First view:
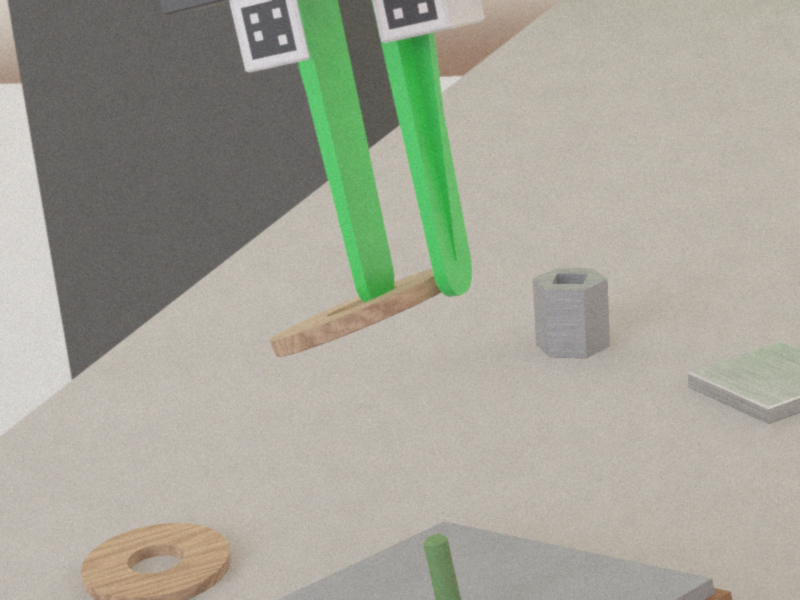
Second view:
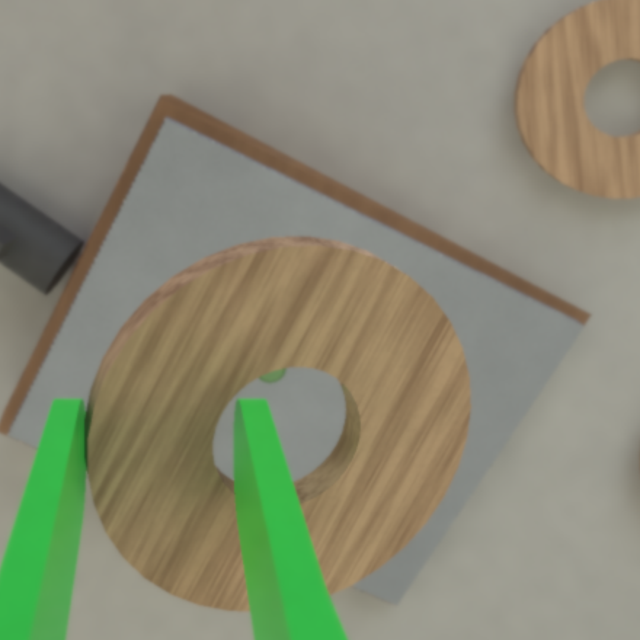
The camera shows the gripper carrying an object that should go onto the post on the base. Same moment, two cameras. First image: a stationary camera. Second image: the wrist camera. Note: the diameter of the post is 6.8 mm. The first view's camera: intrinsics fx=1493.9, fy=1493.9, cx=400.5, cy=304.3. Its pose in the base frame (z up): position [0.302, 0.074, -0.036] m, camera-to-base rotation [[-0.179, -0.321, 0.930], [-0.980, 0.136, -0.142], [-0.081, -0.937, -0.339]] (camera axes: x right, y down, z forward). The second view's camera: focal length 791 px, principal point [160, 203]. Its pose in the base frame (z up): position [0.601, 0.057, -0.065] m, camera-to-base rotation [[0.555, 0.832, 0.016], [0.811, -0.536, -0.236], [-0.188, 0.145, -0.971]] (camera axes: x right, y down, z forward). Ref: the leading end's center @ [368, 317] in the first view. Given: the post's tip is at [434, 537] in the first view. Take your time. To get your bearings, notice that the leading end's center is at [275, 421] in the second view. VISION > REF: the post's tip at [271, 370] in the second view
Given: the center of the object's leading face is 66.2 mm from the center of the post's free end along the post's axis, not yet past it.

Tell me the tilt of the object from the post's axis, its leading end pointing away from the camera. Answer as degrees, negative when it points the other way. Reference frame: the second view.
-4
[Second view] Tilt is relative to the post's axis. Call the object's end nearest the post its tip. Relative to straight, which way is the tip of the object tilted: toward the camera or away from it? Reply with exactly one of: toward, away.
toward
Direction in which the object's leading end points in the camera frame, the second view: [-0.20, -0.24, 0.95]
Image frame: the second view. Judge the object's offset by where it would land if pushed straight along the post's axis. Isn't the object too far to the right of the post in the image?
No
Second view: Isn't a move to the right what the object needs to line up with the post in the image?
Yes
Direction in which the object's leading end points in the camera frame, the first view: [0.38, 0.92, 0.08]
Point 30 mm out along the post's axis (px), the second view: [294, 446]
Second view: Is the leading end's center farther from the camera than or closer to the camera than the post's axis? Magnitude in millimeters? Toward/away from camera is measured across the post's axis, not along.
Closer, 27 mm
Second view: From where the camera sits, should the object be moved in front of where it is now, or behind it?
behind
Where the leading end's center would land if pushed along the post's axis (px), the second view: [229, 256]
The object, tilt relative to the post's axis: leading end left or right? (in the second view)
Left
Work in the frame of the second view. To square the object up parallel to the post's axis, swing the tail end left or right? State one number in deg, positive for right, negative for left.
-11
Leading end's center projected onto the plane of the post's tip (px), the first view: [426, 576]
